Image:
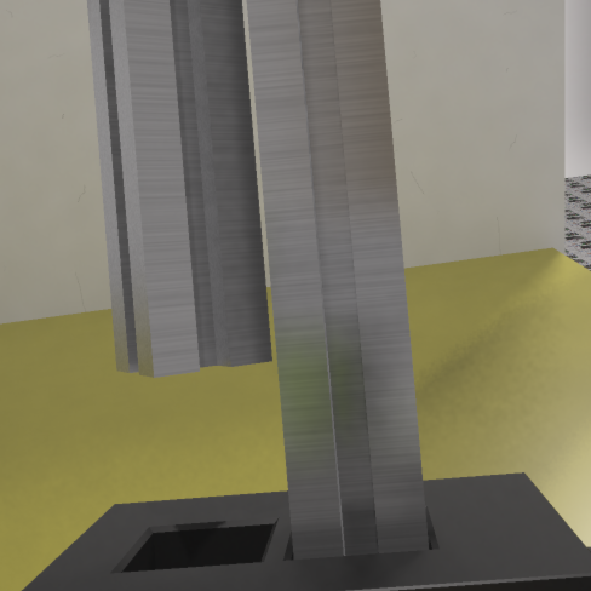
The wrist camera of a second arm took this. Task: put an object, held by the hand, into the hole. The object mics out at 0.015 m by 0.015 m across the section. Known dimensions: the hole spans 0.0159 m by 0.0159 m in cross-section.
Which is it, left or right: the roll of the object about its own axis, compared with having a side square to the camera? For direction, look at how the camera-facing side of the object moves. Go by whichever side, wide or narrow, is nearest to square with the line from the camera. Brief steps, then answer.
Across its tip, its midline runs from (134, 374) to (247, 358)
Square to the camera, that would run from (131, 372) to (252, 360)
So it's rolled about 21° right
Answer: Right
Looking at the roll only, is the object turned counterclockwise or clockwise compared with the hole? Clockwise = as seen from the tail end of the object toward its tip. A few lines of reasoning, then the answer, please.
Across its tip, its midline runs from (134, 374) to (247, 358)
Matched to the hole, that would run from (133, 371) to (251, 361)
So it's rolled about 32° counterclockwise
Answer: Counterclockwise
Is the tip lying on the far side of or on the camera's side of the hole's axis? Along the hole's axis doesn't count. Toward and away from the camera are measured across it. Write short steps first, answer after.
Tip at (192, 366), hole at (201, 542)
Gap along the axis ≈ 20.9 mm
Pushed straight in, it lands at (206, 533)
Its miss has a component of 8.8 px away from the camera
Scale that way ≈ 2.38 px/mm
Offset = 8.8 / 2.38 = 3.7 mm
Answer: Far side
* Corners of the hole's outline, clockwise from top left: (152, 527), (273, 518), (258, 560), (117, 570)
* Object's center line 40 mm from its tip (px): (166, 50)
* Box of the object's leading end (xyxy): [116, 356, 272, 377]
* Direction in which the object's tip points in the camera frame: [0.09, 1.00, -0.02]
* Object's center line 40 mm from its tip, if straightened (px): (166, 50)
